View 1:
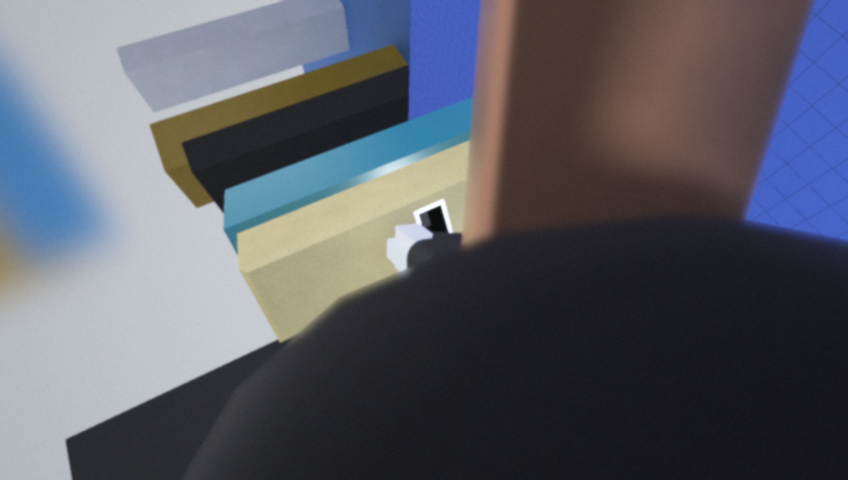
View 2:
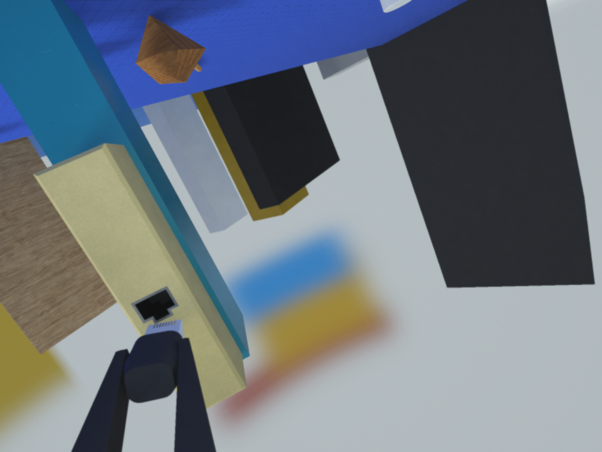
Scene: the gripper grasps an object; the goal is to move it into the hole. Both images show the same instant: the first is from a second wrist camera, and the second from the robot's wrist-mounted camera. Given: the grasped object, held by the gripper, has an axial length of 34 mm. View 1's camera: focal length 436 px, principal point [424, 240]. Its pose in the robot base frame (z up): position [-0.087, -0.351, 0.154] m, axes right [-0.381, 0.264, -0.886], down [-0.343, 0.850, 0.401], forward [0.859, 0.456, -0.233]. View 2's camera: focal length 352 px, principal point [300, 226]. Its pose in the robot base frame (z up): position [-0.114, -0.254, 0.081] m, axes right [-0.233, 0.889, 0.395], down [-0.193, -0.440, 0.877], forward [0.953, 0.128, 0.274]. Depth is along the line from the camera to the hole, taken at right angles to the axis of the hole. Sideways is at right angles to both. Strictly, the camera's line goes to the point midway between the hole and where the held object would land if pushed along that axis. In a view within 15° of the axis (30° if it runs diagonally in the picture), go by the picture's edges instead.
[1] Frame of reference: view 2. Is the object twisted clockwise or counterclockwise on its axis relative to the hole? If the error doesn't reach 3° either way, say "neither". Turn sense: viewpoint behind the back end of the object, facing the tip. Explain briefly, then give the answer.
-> Across its tip, its midline runs from [150, 333] to [183, 327]
Matched to the hole, that would run from [152, 337] to [181, 322]
So it's rolled about 19° clockwise
So: clockwise

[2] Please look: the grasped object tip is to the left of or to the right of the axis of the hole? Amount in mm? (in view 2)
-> 6.8 mm right

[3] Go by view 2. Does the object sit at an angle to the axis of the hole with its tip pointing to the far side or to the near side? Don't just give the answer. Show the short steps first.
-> Tip at [166, 330]
30 mm back along its center line: [152, 375]
If it were straight, that would be at [153, 379]
The difference has a component of 3.6 px to the near side
At about 3.25 px/mm, that's 3.6 / 3.25 = 1.1 mm
Its back end leans asin(1.1 / 30) = 2° that way, so its tip points to the far side
So: far side

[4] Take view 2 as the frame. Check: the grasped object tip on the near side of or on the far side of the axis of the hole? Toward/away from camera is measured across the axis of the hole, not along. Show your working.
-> View 2: tip at [166, 330], hole at [155, 304]
View 1: tip at [406, 244], hole at [435, 228]
Let g be the gap along the axis, d the offset away from view 2's camera, and s the offset to the right in view 2
s ≈ 6.8 mm
In view 2 it looks 7.4 mm out along the axis: 0.41 g + 0.91 d - 0.05 s = 7.4
In view 1 it looks -3.3 mm out along the axis: 0.51 g - 0.83 d + 0.21 s = -3.3
Solving: g = 2.6 mm, d = 7.3 mm
So: far side

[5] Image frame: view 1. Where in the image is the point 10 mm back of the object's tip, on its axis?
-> [421, 258]

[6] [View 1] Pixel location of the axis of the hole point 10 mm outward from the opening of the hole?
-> [450, 240]

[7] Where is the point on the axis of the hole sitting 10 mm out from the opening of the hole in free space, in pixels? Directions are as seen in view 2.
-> [150, 316]

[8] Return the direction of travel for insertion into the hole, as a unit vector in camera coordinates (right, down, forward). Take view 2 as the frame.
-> [-0.23, -0.19, 0.95]

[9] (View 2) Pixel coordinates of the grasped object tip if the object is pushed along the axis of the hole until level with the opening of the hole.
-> [167, 326]

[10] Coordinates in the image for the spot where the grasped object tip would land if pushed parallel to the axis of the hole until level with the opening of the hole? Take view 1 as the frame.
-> [402, 241]
